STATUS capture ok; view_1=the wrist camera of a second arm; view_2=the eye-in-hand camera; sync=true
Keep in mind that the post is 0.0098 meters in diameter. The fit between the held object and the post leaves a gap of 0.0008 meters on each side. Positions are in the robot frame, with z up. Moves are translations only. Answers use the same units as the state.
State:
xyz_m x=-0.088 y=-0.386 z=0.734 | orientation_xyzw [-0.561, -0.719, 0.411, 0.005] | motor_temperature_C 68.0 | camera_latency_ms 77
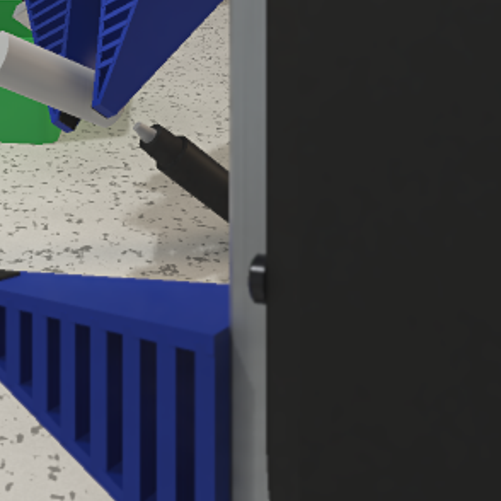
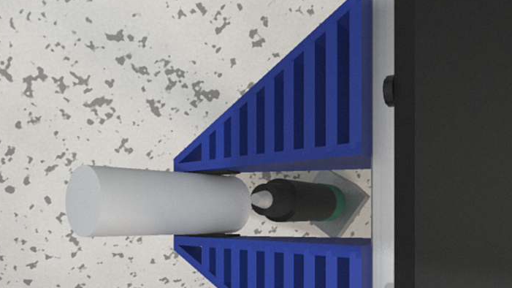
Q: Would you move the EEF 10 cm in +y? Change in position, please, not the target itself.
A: x=0.000 y=0.100 z=0.000
